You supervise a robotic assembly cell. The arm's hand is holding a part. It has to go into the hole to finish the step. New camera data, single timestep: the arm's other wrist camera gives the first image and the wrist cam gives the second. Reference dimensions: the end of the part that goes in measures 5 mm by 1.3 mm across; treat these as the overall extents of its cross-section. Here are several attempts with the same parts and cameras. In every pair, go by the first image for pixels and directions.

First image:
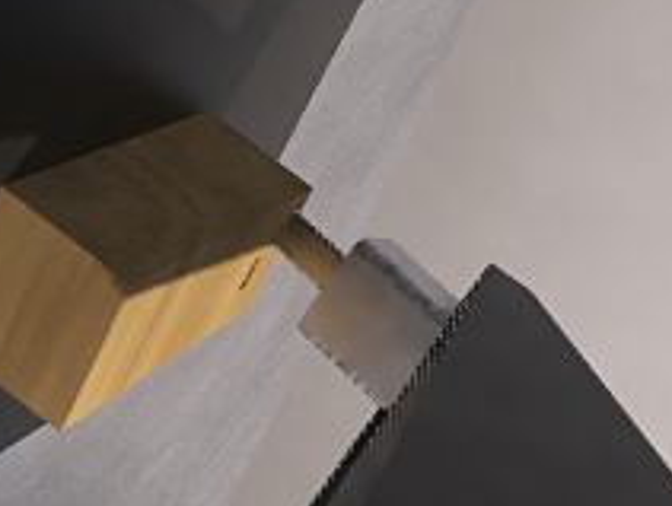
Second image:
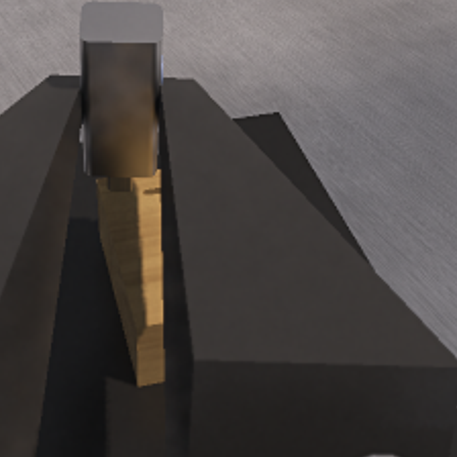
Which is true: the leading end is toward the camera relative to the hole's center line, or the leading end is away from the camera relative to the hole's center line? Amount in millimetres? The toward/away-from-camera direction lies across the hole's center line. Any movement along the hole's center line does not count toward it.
Toward, 2 mm

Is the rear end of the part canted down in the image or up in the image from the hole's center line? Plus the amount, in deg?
Down, 6°

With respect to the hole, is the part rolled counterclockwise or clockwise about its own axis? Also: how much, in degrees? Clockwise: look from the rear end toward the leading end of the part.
Clockwise, 13°

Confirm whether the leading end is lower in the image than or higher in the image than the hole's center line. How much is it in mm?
Higher, 7 mm

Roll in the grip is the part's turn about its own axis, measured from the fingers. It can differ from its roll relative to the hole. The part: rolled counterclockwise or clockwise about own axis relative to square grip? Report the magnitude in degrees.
0°
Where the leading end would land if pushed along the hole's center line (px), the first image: (280, 225)
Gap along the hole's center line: 1 mm

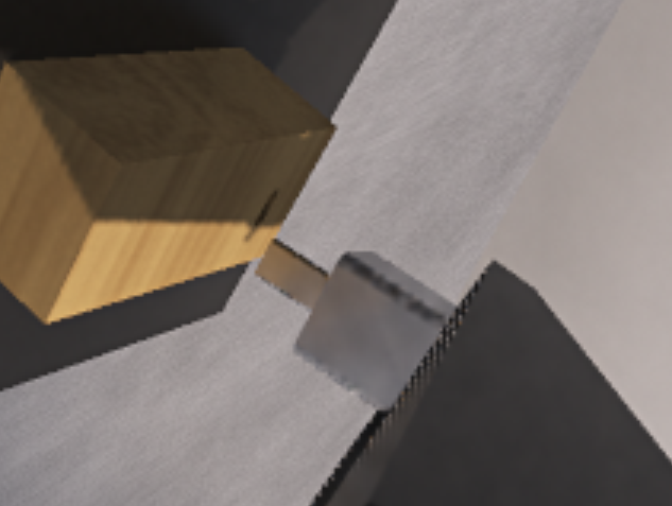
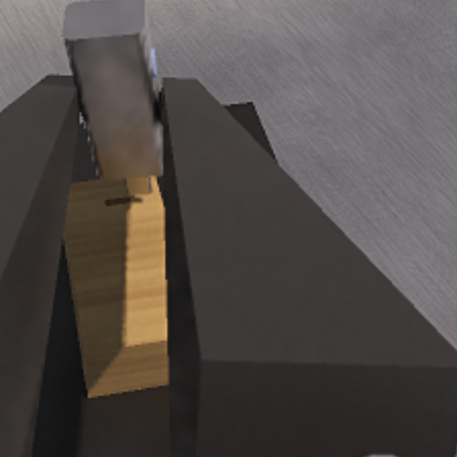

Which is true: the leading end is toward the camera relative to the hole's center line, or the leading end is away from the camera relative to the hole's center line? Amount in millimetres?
Away, 1 mm

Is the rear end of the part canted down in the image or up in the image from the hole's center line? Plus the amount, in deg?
Up, 7°

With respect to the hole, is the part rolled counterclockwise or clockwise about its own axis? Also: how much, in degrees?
Clockwise, 12°

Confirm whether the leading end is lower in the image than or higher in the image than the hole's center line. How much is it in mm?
Lower, 4 mm

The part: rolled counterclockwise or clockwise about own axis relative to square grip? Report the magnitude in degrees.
0°
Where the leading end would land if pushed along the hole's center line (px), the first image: (244, 238)
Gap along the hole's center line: 3 mm

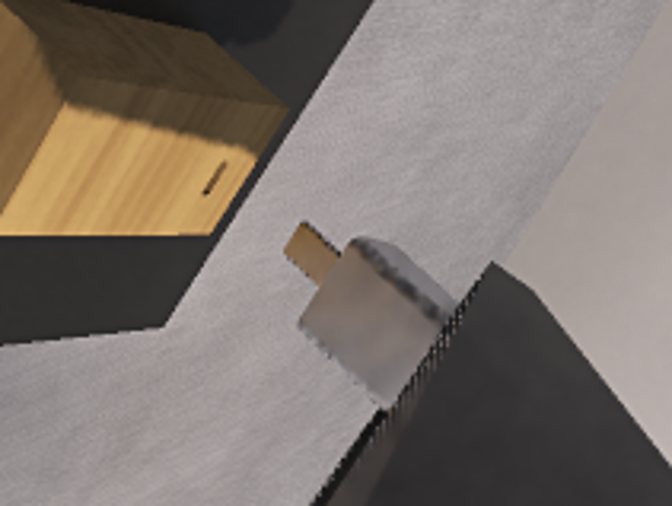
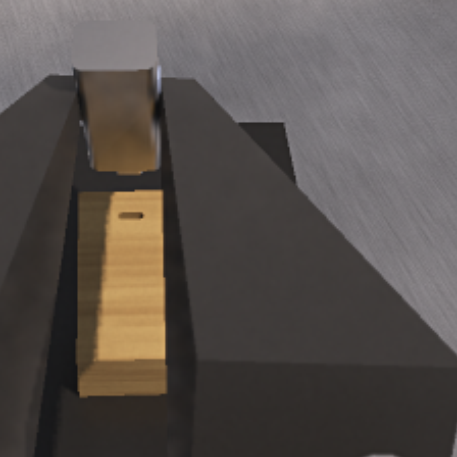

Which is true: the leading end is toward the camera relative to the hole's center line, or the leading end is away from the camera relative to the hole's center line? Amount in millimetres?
Away, 2 mm

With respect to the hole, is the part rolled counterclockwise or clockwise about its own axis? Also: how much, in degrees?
Clockwise, 3°

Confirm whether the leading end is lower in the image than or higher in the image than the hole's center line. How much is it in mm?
Higher, 1 mm

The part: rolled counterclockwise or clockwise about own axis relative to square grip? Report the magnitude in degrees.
0°
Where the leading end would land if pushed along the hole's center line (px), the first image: (228, 175)
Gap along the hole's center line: 12 mm
